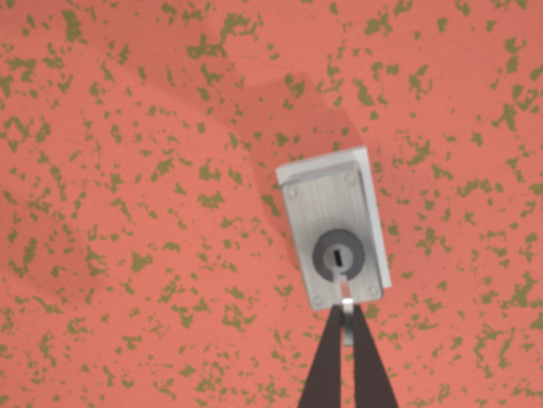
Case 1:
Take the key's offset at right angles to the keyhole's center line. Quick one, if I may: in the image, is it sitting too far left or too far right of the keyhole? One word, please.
left
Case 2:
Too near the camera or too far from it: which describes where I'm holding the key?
Too far from it.
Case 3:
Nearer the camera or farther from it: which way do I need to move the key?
Nearer the camera.
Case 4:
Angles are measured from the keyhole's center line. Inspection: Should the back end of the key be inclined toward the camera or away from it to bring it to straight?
The back end should be inclined 11° toward the camera.
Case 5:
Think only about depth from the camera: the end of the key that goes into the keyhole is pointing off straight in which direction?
Toward the camera
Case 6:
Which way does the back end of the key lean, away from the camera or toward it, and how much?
Away from the camera, 11 degrees.
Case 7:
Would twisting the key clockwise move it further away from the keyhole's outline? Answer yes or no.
Yes
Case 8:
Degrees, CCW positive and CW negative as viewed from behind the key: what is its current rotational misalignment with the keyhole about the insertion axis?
-11°
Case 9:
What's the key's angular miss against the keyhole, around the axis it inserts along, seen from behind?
11 degrees clockwise
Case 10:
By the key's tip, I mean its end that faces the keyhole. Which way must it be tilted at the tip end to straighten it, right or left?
right
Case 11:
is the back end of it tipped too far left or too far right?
right
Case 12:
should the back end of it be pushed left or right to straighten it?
left
